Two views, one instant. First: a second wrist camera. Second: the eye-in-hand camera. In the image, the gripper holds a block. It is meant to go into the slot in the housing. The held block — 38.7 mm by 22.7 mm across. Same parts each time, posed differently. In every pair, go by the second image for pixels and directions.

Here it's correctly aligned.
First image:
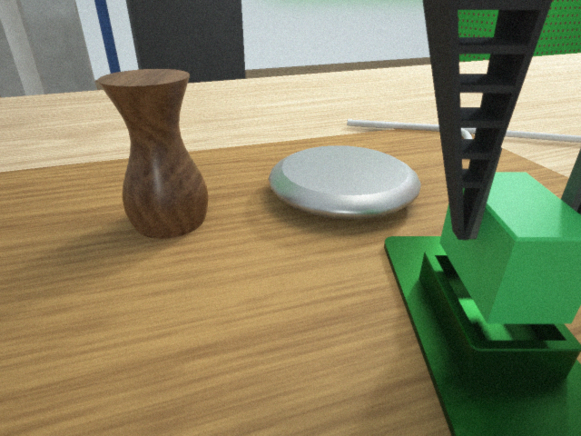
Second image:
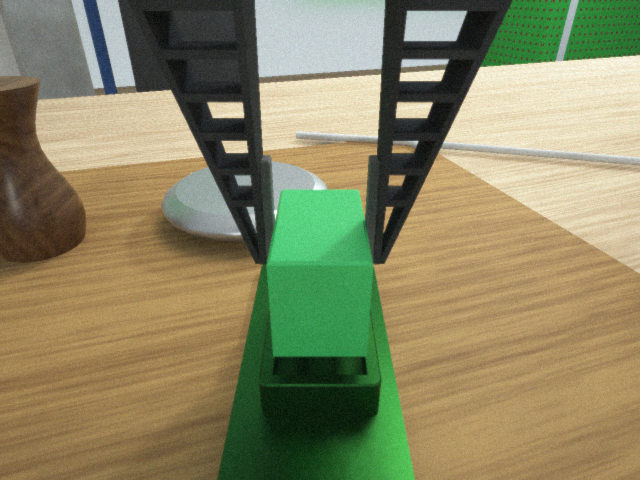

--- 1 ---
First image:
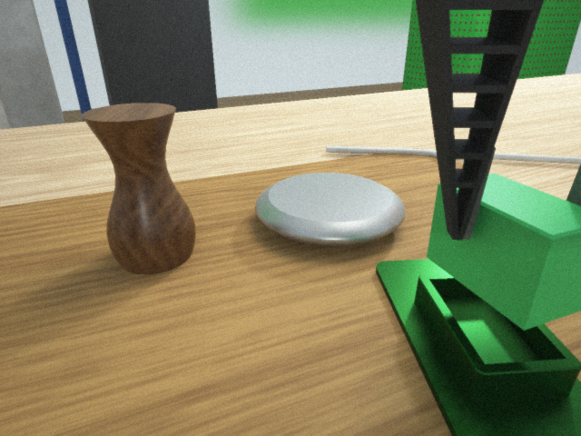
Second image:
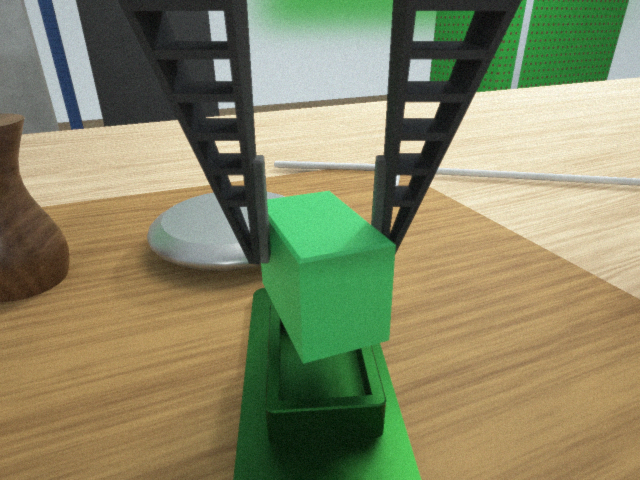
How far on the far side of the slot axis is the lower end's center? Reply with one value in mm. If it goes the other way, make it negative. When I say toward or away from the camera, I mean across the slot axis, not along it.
0.0

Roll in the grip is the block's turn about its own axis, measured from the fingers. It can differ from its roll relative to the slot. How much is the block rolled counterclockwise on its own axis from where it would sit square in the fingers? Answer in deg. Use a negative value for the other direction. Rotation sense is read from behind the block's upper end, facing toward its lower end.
+21

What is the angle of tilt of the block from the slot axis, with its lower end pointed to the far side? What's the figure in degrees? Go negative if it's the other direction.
-1

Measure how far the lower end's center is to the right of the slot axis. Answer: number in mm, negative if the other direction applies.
-0.1

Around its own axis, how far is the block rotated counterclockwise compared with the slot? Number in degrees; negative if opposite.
+16
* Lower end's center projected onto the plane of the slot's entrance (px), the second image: (319, 345)

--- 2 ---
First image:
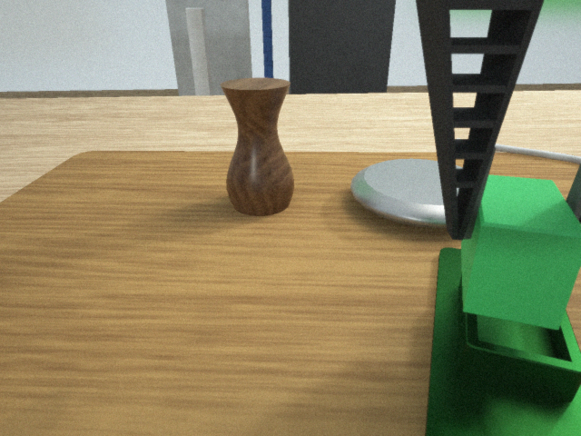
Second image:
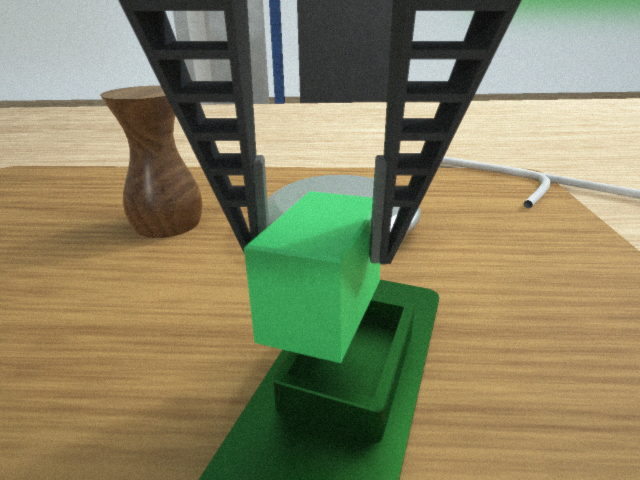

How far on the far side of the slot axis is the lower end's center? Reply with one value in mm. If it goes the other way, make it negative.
-2.0

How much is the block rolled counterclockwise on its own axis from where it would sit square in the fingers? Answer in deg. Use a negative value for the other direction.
-20

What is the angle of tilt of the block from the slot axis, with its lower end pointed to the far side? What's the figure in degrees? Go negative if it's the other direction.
-3

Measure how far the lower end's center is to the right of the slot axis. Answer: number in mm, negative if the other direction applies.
-8.0

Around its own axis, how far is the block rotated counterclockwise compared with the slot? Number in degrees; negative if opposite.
0
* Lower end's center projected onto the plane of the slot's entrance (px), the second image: (323, 341)

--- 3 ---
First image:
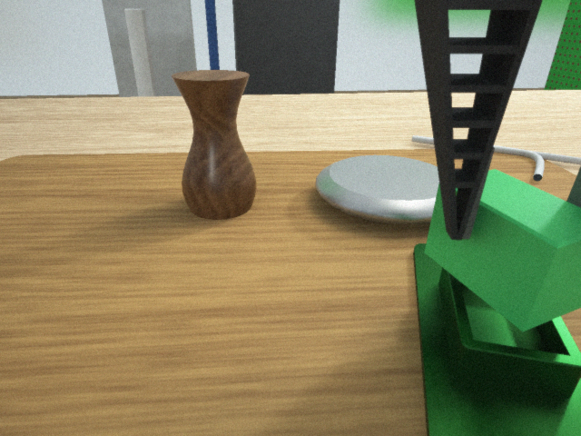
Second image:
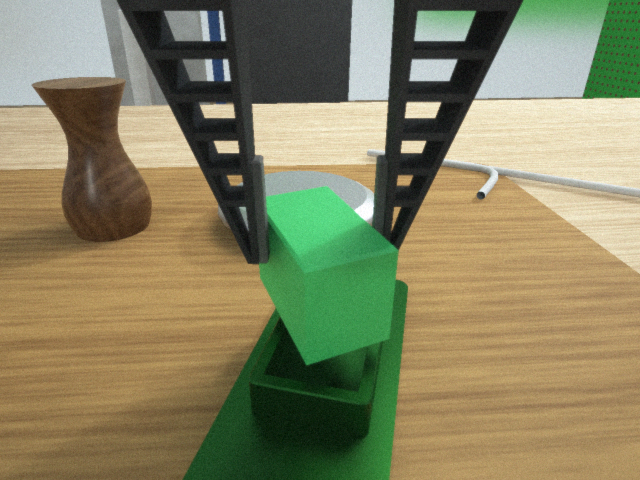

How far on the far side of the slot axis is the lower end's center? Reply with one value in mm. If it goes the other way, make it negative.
+3.4

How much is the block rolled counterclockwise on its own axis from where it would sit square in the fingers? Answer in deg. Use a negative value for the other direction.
+23

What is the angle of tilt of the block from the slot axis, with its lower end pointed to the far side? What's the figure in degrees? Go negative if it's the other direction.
+3

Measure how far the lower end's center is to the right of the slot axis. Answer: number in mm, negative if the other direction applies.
-2.6

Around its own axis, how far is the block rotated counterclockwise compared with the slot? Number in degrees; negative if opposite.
+36
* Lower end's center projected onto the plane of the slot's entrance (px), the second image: (318, 323)

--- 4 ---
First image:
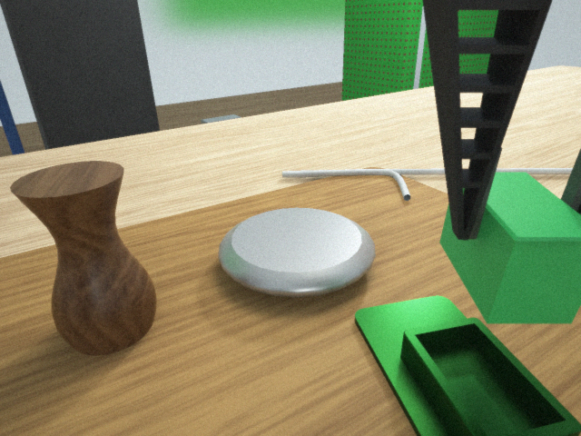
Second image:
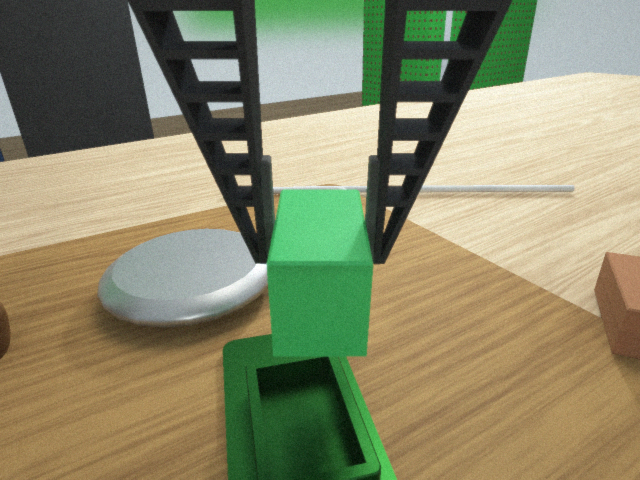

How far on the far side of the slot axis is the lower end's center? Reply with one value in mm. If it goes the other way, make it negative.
+12.5

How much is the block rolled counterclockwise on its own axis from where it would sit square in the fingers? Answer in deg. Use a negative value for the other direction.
0

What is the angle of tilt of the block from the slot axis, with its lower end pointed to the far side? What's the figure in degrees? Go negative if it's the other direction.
+4

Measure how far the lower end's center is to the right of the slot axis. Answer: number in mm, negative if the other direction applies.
+5.5

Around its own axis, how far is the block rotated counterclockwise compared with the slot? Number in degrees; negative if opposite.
-13
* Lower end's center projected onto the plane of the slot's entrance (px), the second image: (321, 376)

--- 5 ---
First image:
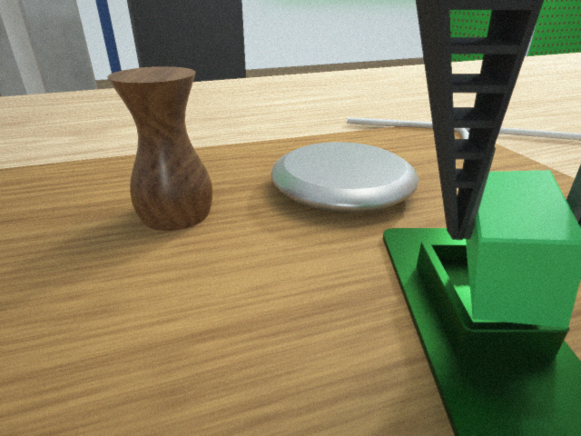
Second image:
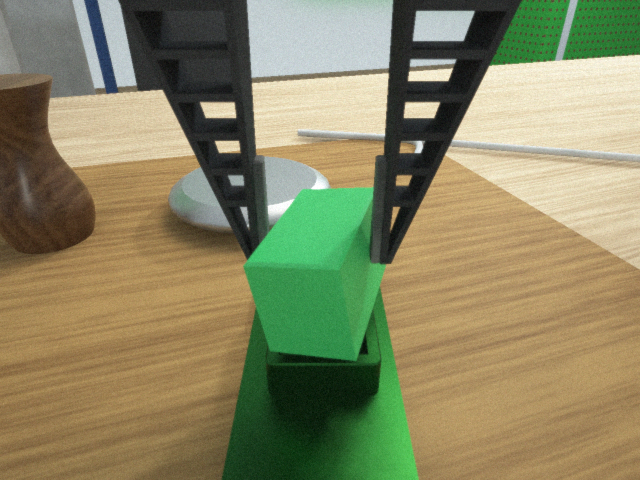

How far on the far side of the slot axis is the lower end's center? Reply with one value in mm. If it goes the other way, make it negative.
-6.9

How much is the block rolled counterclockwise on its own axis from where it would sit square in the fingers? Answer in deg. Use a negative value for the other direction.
-18

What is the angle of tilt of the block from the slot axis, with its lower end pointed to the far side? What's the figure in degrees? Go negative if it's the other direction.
0

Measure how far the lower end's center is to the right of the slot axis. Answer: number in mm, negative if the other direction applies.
+3.2

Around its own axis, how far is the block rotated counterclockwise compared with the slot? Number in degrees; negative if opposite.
-18
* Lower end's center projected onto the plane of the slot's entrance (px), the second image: (333, 321)
